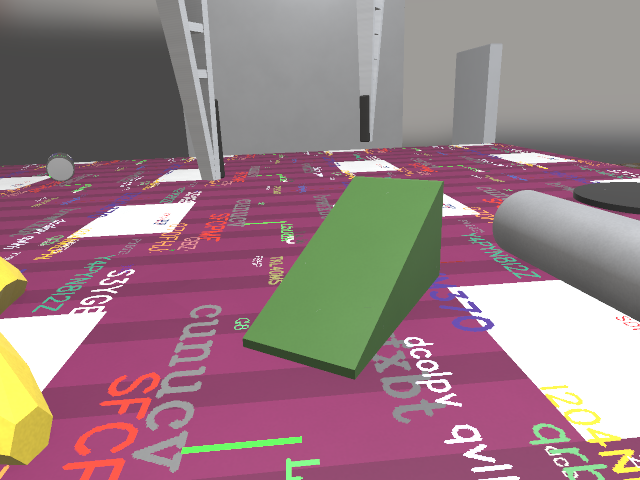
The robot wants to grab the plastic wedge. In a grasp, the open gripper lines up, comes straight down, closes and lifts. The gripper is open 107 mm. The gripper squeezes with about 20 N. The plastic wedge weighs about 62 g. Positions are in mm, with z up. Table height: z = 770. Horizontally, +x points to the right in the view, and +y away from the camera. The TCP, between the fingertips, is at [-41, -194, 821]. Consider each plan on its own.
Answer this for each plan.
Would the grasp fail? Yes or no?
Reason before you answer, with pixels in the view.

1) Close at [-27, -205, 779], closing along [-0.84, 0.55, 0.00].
Open fingertips: [248, 246] and [488, 292]
Their height above the table: 9 mm
Way in: clear.
The fingers overlap it by 21 mm from their tips.
Width at the pads: 37 mm
Once gripped, the pads press on it head-on.
Weight: about 62 g
Center of mass: [369, 260], 3 mm horizontally from the middle of where it's gripped
The pads can hold that.
Answer: No

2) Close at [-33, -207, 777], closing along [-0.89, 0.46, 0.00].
Open fingertips: [226, 254] and [476, 292]
Their height above the table: 7 mm
Way in: clear.
The fingers overlap it by 21 mm from their tips.
Width at the pads: 37 mm
Once gripped, the pads press on it head-on.
Weight: about 62 g
Center of mass: [369, 260], 1 mm horizontally from the middle of where it's gripped
The pads can hold that.
Answer: No

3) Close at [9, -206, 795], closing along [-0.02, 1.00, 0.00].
Open fingertips: [412, 194] and [498, 274]
Their height above the table: 25 mm
Way in: clear.
The fingers overlap it by 14 mm from their tips.
They meet a corner or a slope.
That's too steep for friction to hold.
Answer: Yes

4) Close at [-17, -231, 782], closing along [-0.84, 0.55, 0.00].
Open fingertips: [262, 257] and [560, 318]
Their height above the table: 12 mm
Way in: clear.
The fingers overlap it by 10 mm from their tips.
Width at the pads: 39 mm
Once gripped, the pads press on it about 10° from head-on.
Weight: about 62 g
Center of mass: [369, 260], 14 mm horizontally from the middle of where it's gripped
The pads can hold that.
Answer: No

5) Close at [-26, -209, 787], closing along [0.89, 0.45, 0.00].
Open fingertips: [215, 277] and [459, 228]
Their height above the table: 17 mm
Way in: clear.
The fingers overlap it by 23 mm from their tips.
They meet a corner or a slope.
That's too steep for friction to hold.
Answer: Yes
